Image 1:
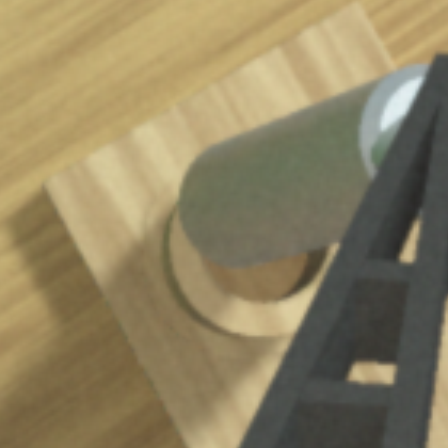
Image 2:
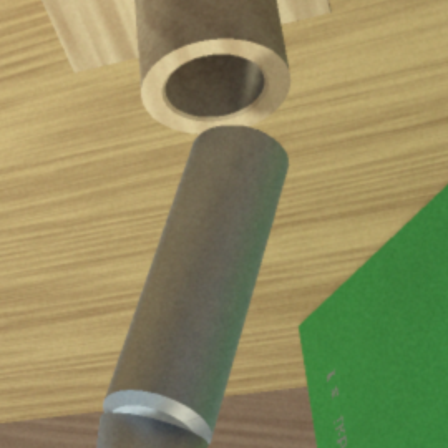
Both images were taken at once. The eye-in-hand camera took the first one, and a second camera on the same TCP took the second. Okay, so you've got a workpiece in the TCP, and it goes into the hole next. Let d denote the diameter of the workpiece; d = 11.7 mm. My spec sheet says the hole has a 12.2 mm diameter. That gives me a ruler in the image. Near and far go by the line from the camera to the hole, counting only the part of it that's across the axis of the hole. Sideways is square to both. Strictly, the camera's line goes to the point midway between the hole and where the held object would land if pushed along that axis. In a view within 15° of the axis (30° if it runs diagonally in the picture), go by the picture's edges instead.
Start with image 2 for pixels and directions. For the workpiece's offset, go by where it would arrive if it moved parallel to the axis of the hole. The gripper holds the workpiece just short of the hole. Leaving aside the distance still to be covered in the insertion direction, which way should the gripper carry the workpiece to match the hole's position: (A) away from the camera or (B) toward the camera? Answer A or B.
B

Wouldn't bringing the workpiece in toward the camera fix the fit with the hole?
Yes

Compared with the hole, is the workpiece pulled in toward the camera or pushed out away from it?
Pushed out

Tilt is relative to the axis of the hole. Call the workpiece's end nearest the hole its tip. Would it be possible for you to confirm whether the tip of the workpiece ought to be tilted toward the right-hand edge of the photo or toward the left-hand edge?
It ought to be tilted toward the left-hand edge.

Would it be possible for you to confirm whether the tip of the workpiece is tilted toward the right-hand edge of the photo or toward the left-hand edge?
It is tilted toward the right-hand edge.

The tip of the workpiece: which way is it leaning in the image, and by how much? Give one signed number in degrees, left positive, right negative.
-17°

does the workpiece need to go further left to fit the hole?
yes

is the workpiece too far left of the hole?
no

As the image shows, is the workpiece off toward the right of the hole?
Yes
